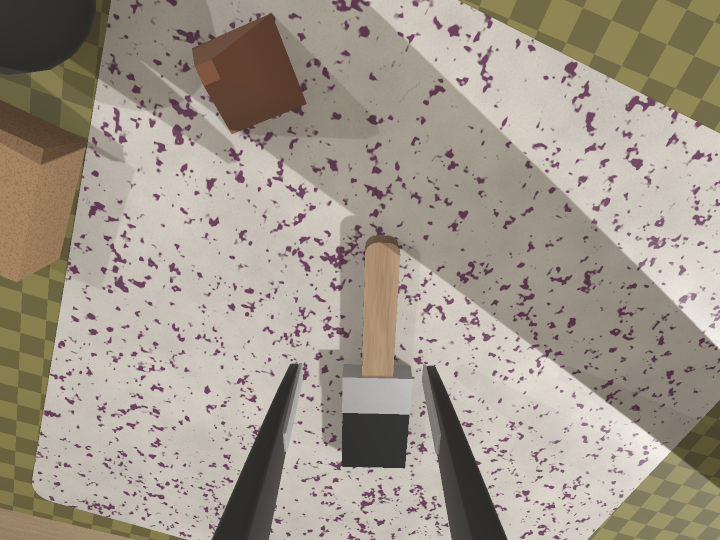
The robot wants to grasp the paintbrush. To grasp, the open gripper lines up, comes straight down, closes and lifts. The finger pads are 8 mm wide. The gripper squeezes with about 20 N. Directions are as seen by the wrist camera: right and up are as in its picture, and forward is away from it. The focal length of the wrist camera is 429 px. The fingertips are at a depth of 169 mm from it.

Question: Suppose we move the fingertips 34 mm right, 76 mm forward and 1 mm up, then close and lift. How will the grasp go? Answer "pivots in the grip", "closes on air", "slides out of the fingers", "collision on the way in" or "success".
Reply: collision on the way in
